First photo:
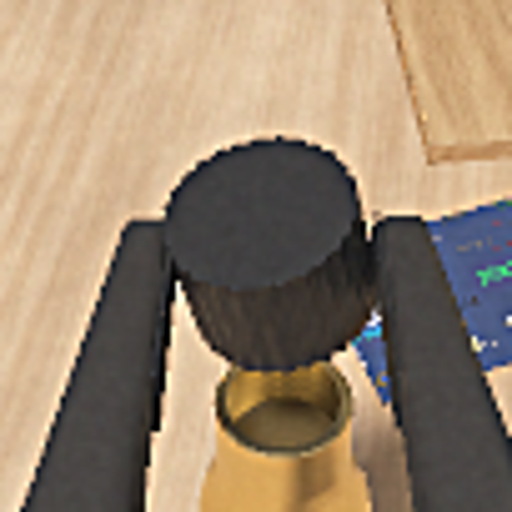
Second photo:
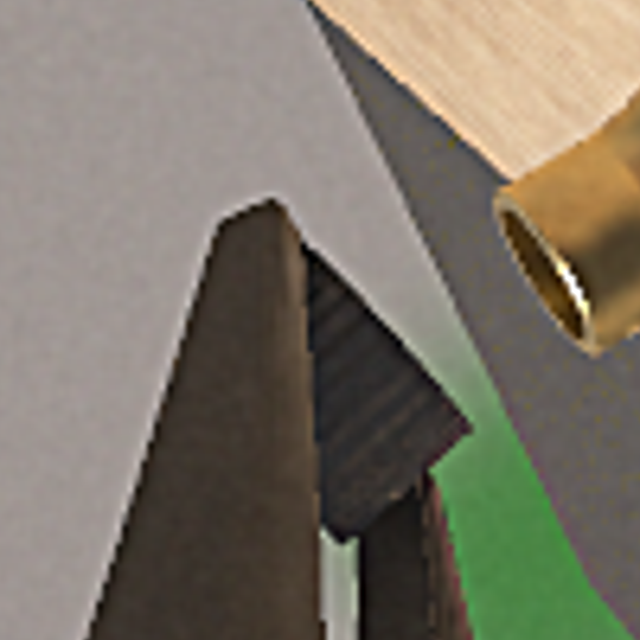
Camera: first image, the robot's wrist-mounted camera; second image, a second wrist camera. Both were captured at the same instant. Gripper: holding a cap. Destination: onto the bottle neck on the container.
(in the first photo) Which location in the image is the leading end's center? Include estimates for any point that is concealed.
(285, 295)
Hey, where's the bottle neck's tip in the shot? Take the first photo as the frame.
(283, 399)
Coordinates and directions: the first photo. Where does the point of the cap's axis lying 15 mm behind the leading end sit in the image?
(264, 228)
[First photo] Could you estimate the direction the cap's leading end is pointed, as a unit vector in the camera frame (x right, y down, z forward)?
[0.20, 0.68, 0.70]
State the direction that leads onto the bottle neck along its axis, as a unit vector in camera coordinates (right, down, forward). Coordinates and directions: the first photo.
[0.01, 0.73, 0.68]
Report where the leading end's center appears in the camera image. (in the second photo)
(389, 337)
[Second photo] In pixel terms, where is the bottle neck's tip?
(543, 274)
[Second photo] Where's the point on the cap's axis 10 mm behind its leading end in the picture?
(321, 398)
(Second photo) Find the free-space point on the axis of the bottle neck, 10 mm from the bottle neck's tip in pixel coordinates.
(464, 322)
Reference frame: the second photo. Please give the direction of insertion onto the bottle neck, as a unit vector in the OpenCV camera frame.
[0.86, -0.51, 0.08]
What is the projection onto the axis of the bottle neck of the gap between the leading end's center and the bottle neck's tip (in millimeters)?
17.3 mm
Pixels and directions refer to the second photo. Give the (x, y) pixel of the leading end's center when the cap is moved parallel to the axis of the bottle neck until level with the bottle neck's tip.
(523, 256)
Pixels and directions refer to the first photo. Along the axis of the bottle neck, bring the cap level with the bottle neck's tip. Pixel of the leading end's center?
(286, 370)
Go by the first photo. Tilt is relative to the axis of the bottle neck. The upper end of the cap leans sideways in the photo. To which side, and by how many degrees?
Left, 11°
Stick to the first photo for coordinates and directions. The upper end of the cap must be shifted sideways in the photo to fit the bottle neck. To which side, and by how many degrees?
Right, 11°
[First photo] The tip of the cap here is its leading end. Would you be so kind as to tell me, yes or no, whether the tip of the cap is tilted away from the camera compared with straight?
Yes
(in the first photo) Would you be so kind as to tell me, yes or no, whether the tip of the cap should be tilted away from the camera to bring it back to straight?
No
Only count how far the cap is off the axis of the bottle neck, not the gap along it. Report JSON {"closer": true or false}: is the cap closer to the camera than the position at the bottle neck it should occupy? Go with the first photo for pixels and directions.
{"closer": false}
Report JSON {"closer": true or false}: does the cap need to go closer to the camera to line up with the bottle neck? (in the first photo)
{"closer": true}
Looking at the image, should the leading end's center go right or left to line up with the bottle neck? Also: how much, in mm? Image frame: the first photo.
left, 0.4 mm
